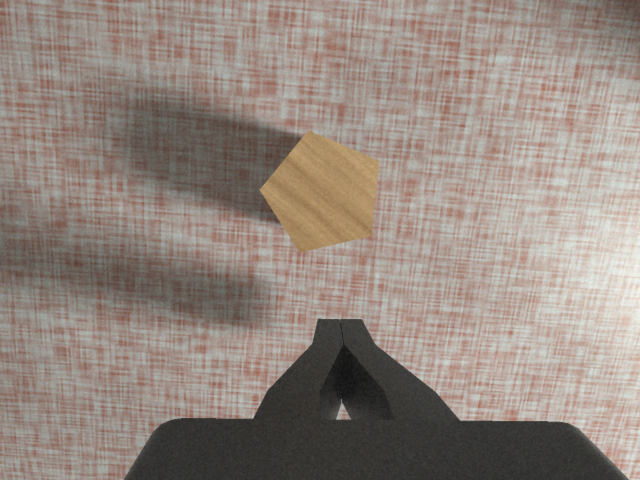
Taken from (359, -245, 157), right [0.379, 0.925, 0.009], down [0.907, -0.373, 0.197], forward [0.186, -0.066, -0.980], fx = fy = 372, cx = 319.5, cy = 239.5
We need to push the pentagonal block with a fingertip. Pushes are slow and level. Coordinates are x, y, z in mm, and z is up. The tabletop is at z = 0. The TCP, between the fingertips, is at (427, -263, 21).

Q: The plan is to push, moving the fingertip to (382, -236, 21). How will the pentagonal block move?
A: It slides, and turns counterclockwise by about 20° (seen from above).

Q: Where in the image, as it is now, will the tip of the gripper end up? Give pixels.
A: (361, 214)

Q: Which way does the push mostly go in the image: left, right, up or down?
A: up

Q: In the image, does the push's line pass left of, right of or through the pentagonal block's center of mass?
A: Right of it
